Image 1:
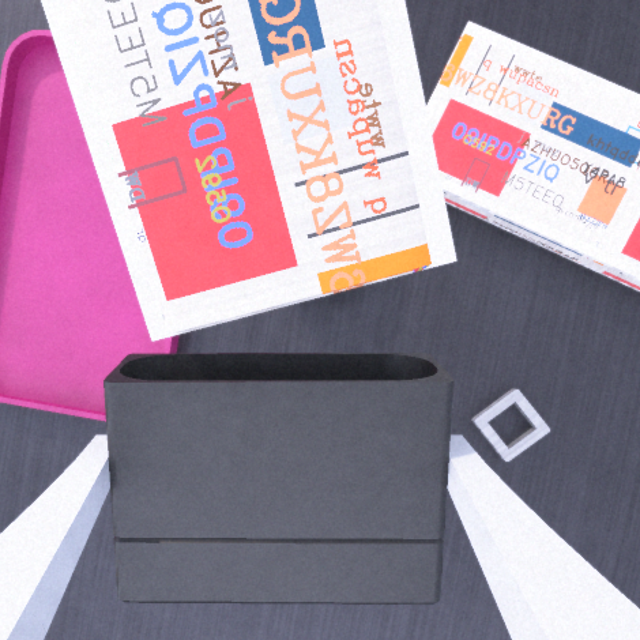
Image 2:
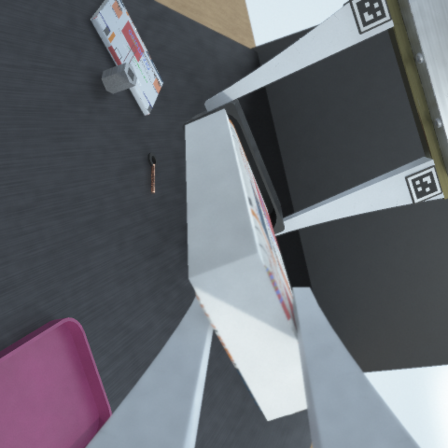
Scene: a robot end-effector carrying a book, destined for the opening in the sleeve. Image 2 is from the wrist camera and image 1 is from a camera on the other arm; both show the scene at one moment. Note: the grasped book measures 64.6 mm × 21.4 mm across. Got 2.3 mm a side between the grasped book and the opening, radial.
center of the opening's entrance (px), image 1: [277, 366]
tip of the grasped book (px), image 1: [297, 294]
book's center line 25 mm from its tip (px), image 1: [267, 178]
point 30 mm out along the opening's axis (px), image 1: [277, 227]
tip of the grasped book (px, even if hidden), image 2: [230, 177]
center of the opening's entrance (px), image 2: [235, 179]
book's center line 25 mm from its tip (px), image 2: [235, 200]
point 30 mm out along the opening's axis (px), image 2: [232, 192]
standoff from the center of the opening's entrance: 0.0158 m
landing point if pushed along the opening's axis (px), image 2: [232, 171]
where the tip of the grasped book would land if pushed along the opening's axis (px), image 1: [297, 366]
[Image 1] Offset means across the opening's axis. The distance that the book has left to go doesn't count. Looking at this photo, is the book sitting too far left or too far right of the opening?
It's sitting too far right.
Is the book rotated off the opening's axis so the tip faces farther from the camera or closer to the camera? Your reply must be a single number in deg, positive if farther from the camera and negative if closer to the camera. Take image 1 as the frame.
2
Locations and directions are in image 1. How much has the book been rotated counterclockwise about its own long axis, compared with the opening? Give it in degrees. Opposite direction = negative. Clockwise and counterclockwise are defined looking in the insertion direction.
-2
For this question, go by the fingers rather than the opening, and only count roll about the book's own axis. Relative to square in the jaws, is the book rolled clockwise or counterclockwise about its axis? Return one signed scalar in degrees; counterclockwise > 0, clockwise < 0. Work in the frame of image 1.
20
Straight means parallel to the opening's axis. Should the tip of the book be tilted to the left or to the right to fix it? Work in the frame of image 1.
The tip should be tilted to the left.
